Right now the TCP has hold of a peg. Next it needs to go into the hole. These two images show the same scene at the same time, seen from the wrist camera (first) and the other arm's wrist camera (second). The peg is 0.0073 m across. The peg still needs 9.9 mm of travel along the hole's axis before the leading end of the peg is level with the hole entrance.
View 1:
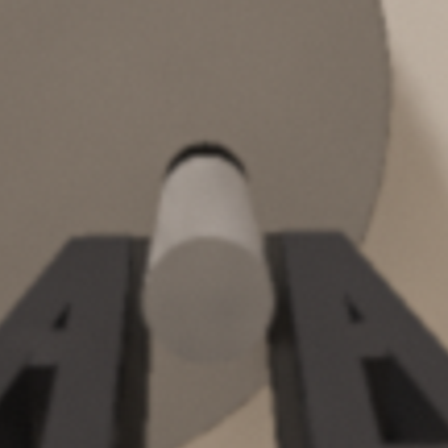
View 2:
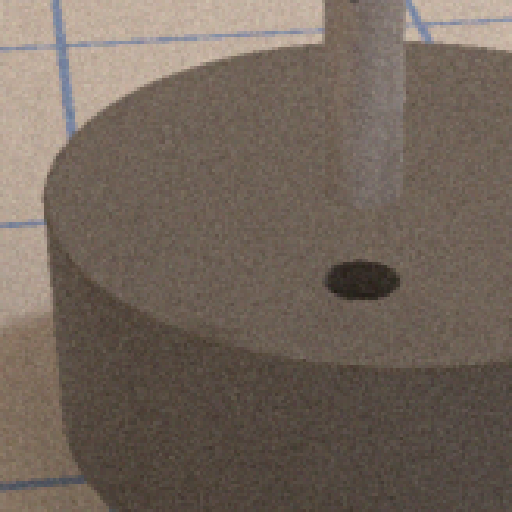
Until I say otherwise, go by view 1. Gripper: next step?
It's lined up and straight, so guide it straight in.
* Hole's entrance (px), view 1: [205, 183]
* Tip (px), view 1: [206, 200]
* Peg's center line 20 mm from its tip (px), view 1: [206, 244]
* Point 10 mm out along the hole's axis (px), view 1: [205, 200]
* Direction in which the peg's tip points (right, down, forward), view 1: [-0.03, -0.12, 0.99]
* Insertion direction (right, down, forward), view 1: [-0.03, -0.12, 0.99]
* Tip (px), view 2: [362, 189]
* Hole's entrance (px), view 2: [361, 280]
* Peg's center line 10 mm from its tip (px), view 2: [363, 92]
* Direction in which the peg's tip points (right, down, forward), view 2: [-0.02, 0.84, 0.55]
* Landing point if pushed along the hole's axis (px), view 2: [361, 280]
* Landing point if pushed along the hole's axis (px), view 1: [205, 183]
